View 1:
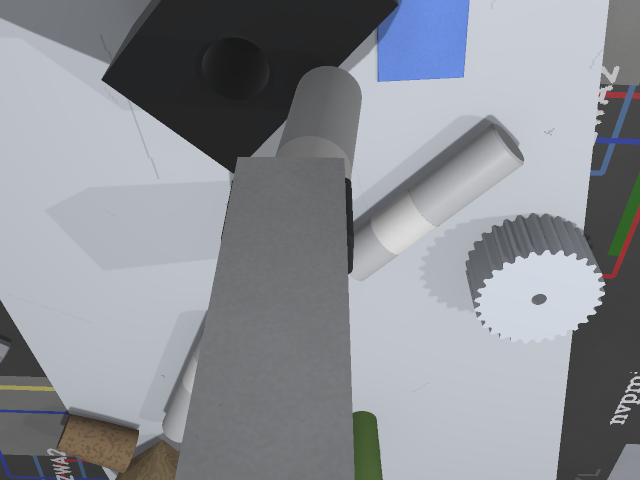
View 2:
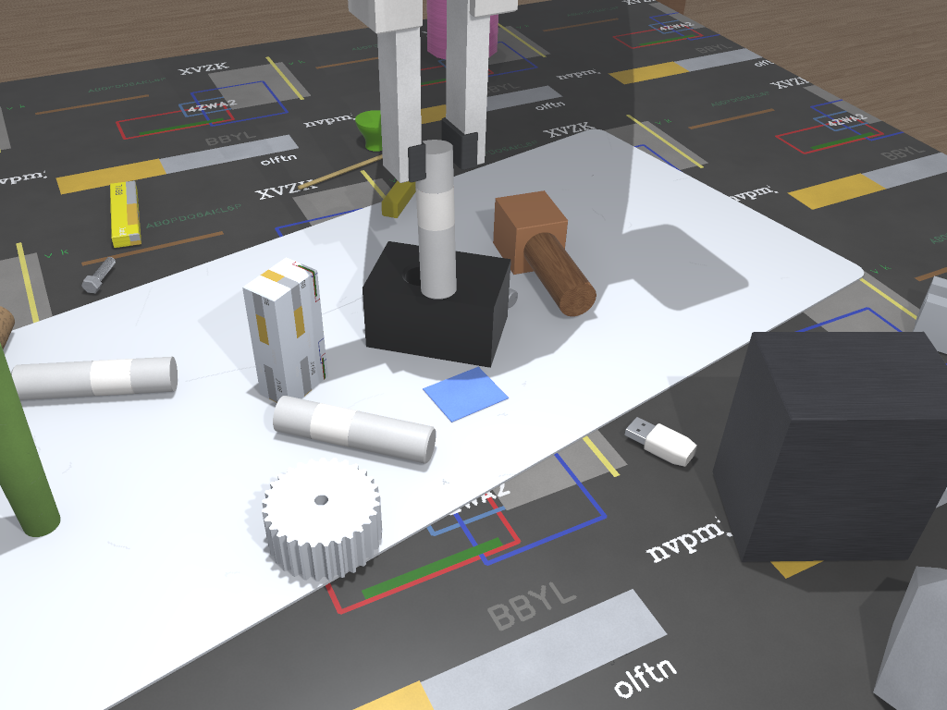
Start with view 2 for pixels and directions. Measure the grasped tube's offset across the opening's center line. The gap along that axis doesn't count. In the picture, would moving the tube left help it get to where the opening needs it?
Yes
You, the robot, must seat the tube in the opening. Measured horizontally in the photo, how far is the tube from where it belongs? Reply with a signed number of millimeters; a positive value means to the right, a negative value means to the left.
+9.0 mm
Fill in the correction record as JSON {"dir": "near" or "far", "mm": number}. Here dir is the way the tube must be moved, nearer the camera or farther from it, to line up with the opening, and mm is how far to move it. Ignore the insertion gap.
{"dir": "far", "mm": 26.0}
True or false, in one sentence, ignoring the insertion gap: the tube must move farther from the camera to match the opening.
True, it must move farther from the camera.
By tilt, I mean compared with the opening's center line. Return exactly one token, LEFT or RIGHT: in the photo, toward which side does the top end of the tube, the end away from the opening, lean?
LEFT
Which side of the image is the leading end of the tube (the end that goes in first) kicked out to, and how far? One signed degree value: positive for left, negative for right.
-2°
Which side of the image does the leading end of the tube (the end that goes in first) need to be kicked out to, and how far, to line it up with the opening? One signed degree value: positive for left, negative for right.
2°
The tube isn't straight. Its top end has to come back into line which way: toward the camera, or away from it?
toward
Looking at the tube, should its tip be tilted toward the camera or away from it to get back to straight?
away
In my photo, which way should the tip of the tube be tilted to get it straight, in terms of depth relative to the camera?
Away from the camera
